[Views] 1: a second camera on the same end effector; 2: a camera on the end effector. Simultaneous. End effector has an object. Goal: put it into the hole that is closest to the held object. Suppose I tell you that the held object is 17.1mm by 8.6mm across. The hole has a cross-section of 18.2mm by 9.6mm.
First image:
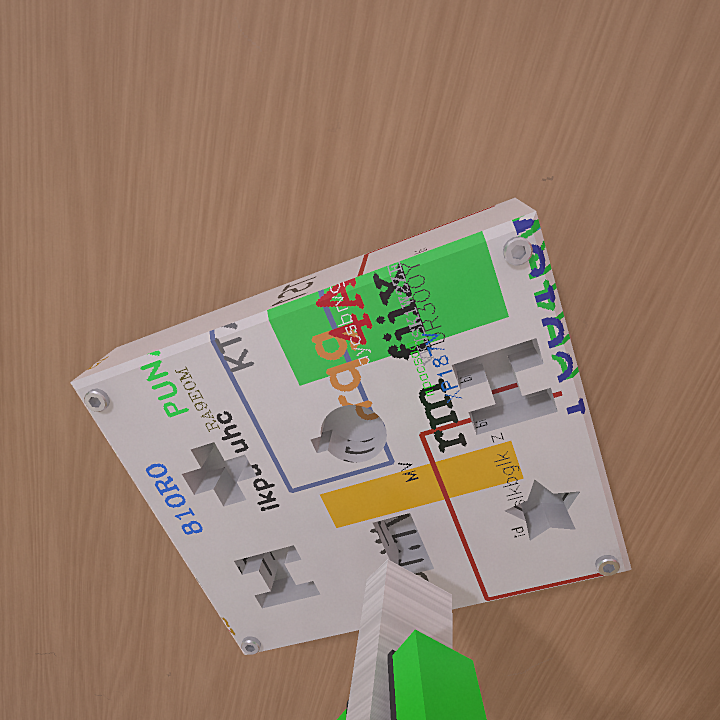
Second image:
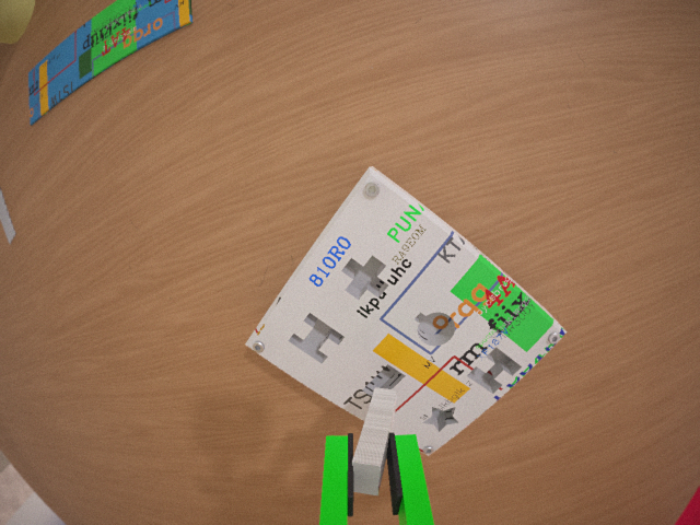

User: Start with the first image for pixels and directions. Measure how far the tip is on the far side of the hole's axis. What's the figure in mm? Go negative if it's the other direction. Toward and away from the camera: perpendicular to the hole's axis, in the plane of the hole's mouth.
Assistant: -0.5

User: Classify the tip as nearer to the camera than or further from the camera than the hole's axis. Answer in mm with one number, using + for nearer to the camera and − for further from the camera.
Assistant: +0.5

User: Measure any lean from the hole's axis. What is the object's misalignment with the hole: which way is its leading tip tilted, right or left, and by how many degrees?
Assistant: Right, 3.5 degrees

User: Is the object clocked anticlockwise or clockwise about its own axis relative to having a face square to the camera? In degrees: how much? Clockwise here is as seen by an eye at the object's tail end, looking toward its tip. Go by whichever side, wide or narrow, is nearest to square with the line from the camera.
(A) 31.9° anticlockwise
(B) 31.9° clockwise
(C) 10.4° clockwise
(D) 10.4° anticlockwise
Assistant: B

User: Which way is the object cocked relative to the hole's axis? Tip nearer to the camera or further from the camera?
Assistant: nearer

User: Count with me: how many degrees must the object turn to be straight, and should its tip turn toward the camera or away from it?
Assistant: 6.2 degrees, away from the camera.

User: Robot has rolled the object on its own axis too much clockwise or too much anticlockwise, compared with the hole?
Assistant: anticlockwise

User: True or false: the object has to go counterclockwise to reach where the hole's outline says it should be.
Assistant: False.

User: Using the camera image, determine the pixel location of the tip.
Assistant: (409, 586)

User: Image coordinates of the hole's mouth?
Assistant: (403, 546)

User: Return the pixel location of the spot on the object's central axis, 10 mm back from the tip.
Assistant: (406, 627)

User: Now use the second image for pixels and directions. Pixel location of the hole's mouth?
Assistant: (383, 383)

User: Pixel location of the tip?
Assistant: (384, 405)

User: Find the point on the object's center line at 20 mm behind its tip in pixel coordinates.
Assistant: (375, 441)

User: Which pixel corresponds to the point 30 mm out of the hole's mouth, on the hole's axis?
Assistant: (380, 433)

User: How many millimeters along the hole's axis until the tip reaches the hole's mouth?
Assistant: 13.4 mm

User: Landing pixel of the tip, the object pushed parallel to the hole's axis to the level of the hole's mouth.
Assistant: (385, 384)

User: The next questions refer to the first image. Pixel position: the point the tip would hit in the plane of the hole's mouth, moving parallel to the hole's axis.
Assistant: (408, 544)

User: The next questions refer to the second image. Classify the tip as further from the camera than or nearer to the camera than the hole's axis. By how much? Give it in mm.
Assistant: 0.7 mm further

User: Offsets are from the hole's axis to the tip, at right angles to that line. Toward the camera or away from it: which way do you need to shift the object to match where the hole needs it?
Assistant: Toward
